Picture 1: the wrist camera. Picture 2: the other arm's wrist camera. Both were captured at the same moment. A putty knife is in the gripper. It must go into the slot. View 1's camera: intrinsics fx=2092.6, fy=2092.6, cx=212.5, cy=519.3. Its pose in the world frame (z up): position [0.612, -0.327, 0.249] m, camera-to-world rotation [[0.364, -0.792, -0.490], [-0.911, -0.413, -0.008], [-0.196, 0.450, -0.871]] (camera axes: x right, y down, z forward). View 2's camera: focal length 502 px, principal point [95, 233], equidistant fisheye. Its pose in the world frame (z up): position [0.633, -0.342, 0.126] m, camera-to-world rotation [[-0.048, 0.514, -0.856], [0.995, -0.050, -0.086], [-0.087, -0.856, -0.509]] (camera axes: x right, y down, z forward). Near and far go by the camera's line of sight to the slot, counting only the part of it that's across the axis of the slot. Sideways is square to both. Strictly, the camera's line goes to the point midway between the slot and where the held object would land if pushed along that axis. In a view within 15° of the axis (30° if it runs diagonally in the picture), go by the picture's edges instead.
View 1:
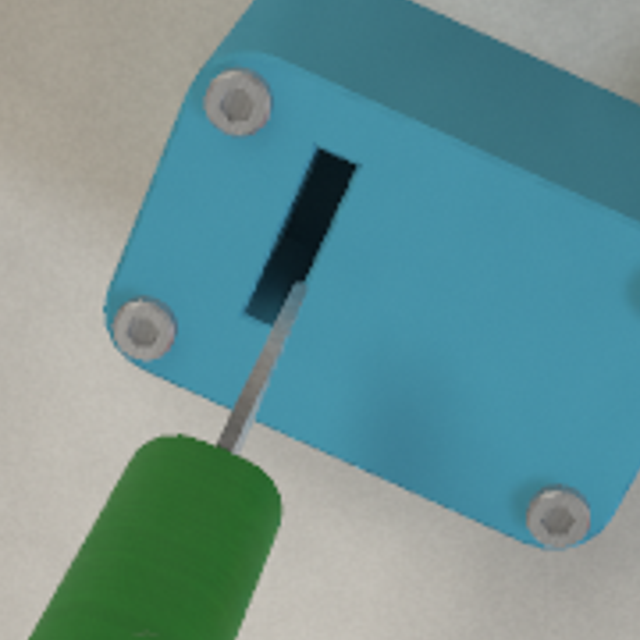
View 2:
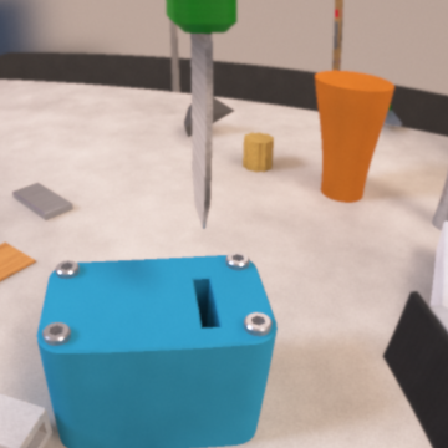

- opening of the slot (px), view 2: [206, 300]
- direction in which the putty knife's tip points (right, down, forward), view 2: [0.08, 0.85, 0.52]
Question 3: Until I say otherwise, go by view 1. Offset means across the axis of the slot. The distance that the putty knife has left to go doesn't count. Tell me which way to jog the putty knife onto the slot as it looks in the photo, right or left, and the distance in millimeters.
Left, 2.5 millimeters
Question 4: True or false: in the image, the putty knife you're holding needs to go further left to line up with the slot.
True
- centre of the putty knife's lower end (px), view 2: [199, 216]
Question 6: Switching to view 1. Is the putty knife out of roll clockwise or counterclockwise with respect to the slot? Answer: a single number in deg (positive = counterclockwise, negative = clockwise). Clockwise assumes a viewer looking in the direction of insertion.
2
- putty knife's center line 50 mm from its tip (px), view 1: [166, 582]
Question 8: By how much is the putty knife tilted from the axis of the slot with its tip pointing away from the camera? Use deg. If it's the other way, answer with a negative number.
1
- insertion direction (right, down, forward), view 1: [0.20, -0.45, 0.87]
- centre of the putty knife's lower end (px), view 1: [282, 335]
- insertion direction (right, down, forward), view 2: [0.09, 0.86, 0.51]
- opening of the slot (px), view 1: [298, 242]
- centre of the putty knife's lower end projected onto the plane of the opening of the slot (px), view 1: [324, 243]
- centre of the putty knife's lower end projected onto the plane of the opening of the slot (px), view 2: [197, 303]
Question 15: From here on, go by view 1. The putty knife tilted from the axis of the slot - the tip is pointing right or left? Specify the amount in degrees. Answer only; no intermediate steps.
0°
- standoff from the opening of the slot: 26.0 mm
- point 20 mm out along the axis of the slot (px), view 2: [209, 235]
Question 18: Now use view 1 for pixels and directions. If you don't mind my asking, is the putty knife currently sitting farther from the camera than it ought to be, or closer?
closer
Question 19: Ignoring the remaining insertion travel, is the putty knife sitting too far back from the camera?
No.
